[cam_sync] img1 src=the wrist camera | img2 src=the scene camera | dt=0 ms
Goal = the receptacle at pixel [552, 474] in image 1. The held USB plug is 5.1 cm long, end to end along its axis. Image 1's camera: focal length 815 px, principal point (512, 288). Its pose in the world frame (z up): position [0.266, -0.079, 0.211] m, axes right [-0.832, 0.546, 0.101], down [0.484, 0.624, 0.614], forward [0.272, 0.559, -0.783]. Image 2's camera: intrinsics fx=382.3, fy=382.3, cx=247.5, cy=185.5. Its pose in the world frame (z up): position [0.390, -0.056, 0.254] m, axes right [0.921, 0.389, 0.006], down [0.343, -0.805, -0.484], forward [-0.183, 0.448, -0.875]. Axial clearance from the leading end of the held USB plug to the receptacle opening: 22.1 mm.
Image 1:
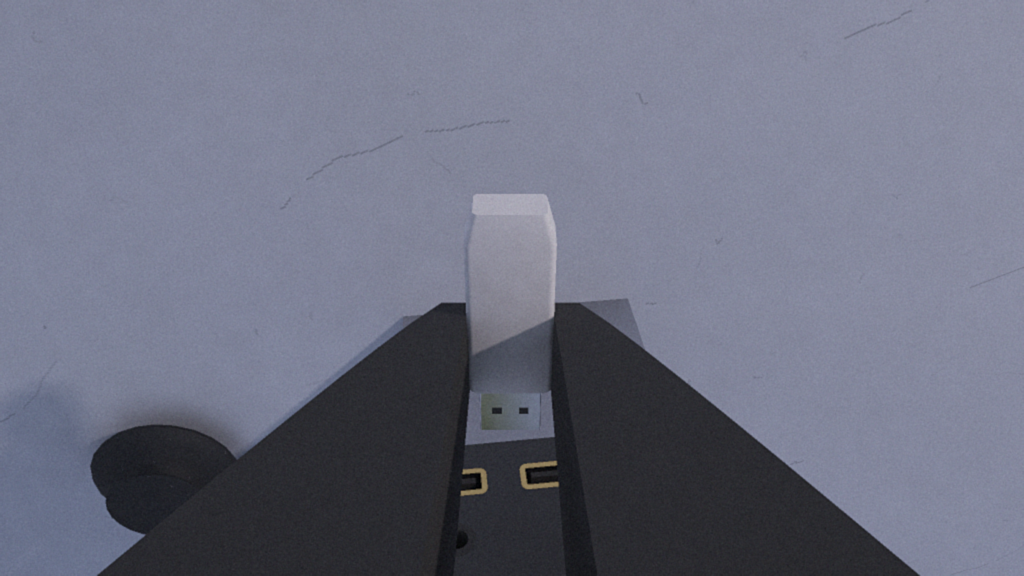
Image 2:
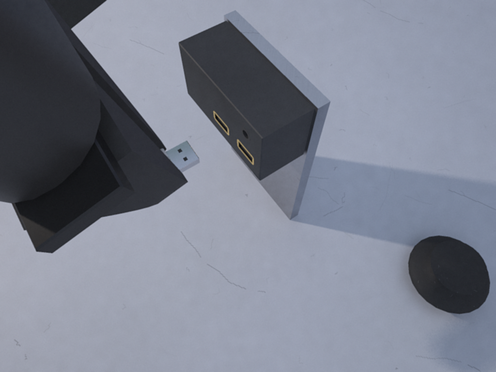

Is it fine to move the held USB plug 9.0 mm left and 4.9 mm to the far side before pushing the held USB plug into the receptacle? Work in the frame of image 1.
No. That move goes the wrong way. Tilt the held USB plug's back end 2° to the near side, pivoting on its tip. Turn it 6° counterclockwise, as seen from its back end. Move the held USB plug 9.0 mm right and 4.9 mm to the far side. Then guide it straight in.
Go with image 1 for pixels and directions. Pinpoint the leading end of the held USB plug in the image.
(510, 422)
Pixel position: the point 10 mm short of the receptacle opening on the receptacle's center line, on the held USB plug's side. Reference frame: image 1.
(553, 444)
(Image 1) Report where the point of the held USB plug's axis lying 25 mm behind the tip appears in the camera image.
(510, 326)
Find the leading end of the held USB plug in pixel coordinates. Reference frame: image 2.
(193, 151)
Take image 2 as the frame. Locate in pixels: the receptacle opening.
(221, 123)
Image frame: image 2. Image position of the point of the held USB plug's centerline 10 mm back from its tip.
(175, 161)
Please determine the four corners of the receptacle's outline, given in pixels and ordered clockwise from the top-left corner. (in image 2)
(214, 112), (227, 127), (227, 133), (215, 118)
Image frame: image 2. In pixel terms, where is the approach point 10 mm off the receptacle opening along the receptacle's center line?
(205, 131)
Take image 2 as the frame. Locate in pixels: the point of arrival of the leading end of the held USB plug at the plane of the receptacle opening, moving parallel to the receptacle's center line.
(231, 130)
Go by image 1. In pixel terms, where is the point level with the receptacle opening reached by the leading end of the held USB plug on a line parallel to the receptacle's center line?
(512, 491)
